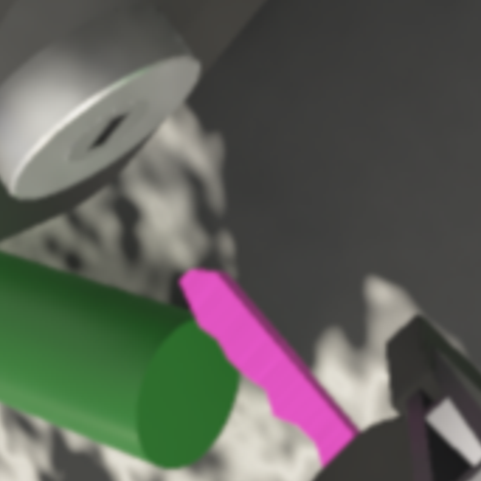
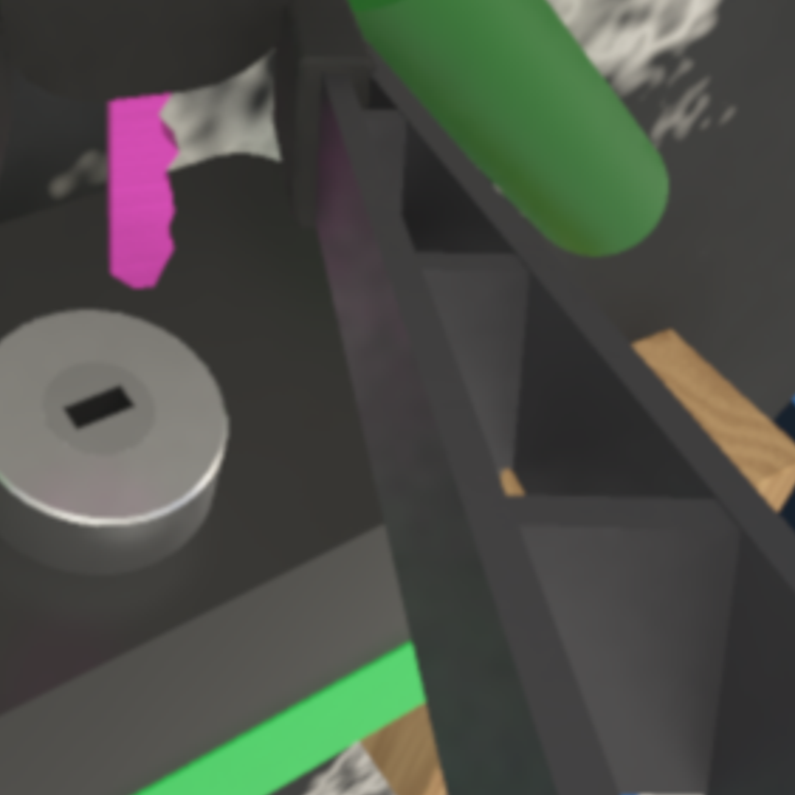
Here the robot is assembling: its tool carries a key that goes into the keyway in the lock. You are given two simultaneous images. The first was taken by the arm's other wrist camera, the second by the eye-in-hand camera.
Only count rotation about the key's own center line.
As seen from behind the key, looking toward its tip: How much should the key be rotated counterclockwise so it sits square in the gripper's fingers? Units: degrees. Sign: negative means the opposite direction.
-10
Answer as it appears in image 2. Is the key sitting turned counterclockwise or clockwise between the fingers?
Counterclockwise
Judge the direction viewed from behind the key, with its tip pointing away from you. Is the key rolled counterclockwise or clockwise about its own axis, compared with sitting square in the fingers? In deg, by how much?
Counterclockwise, 10°
